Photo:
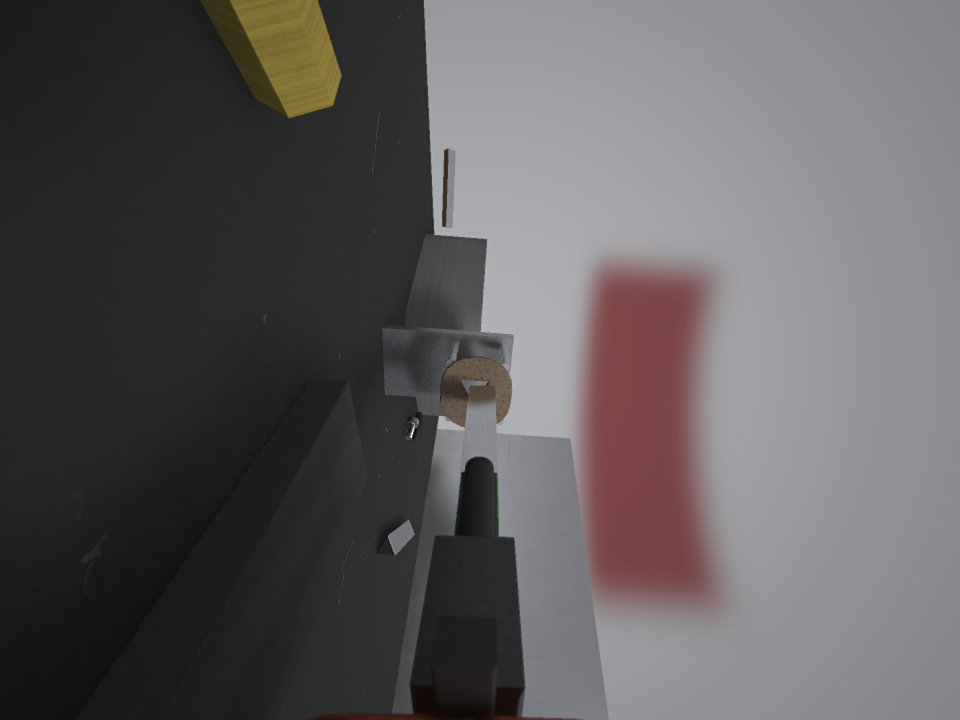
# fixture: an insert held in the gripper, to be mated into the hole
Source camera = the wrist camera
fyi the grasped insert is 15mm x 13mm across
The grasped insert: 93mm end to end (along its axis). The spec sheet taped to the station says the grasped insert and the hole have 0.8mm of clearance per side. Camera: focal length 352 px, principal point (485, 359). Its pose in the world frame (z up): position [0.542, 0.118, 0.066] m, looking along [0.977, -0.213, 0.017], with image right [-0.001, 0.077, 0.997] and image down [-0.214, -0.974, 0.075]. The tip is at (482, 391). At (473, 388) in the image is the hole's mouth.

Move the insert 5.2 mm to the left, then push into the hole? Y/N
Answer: No. Roll the insert 3.3° clockwise, as seen from its back end. Then make that move, and guide it straight in.
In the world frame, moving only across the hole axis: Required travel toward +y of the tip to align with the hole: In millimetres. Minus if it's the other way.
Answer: 0.2
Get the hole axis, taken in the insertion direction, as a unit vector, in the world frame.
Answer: [0.98, 0.19, 0.00]
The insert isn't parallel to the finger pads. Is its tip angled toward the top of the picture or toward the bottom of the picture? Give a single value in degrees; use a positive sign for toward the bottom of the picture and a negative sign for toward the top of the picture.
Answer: -0.6
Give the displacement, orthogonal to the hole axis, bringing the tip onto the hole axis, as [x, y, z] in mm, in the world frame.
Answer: [0.0, 0.2, -5.2]
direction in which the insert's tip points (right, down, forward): [0.01, -0.40, 0.92]
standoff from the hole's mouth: 3.0 mm
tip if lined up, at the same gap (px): (473, 390)
